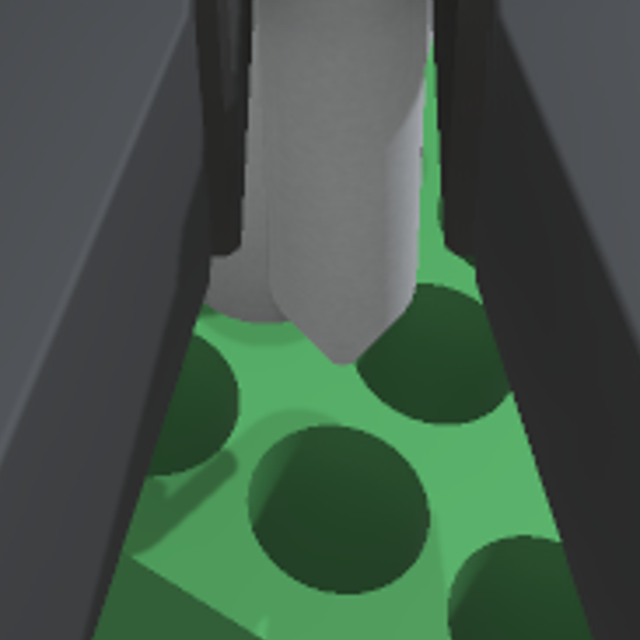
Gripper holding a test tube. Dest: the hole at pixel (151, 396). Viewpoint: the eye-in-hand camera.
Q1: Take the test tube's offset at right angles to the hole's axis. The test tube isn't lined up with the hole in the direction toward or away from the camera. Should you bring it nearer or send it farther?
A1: Farther
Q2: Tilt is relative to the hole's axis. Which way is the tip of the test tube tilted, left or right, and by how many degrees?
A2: Right, 8 degrees
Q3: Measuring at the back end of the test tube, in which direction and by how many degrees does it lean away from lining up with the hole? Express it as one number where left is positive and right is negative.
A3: +8°
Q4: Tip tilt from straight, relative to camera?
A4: 7° away from the camera.
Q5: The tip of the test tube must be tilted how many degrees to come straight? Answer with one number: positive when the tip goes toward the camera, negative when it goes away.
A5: +7°
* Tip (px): [342, 349]
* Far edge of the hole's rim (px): [169, 324]
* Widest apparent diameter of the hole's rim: 177 px
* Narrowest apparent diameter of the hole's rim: 153 px
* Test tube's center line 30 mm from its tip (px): [342, 117]
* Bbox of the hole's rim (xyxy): [62, 322, 239, 476]
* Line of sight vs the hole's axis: 36°
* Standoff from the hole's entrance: 13 mm
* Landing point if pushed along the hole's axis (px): [320, 441]
